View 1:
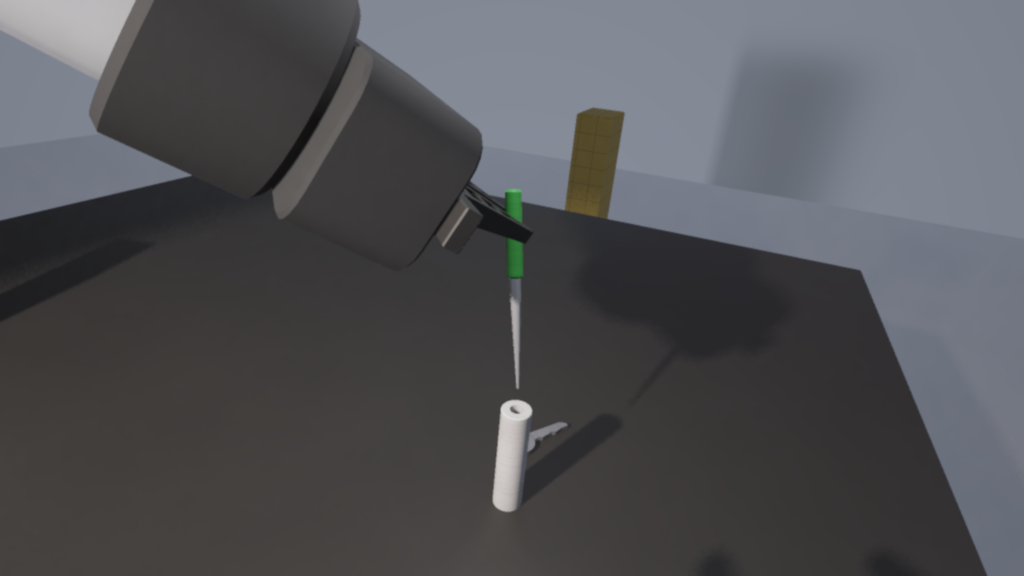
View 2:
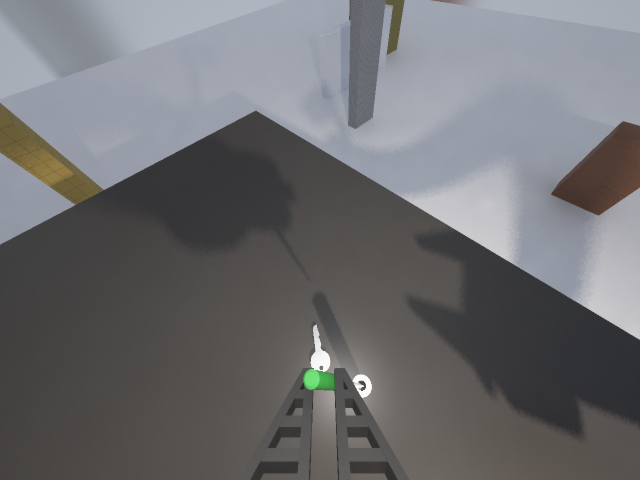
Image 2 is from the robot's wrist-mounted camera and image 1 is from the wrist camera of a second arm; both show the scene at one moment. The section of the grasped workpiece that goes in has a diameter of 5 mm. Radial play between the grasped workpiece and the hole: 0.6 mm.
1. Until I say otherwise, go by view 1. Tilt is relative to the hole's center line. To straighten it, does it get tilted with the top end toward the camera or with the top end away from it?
Top toward
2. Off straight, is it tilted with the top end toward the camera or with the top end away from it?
Top away
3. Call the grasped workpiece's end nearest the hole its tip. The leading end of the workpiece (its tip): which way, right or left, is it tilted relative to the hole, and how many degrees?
Right, 7°
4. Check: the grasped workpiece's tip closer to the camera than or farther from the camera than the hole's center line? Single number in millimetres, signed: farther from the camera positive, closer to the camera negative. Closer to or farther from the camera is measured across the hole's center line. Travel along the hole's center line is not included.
-0.3
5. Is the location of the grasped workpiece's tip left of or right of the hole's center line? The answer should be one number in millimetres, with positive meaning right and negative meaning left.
-0.5
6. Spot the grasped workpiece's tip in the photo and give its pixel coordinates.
(517, 388)
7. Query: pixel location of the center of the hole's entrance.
(516, 409)
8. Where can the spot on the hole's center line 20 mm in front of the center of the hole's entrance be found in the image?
(520, 371)
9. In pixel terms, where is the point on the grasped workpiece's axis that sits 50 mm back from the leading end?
(515, 271)
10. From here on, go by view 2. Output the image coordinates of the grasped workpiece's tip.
(362, 386)
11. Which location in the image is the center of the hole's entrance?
(361, 385)
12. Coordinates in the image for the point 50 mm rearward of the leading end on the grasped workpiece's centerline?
(338, 382)
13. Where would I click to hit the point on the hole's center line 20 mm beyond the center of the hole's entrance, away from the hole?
(363, 384)
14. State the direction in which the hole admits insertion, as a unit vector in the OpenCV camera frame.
[0.07, 0.55, 0.83]
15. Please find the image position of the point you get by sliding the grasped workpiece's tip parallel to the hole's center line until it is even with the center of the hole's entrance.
(361, 386)
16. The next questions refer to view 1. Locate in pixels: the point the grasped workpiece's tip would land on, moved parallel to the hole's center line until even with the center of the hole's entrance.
(515, 409)
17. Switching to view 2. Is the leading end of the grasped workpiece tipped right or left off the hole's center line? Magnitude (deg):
right, 18°
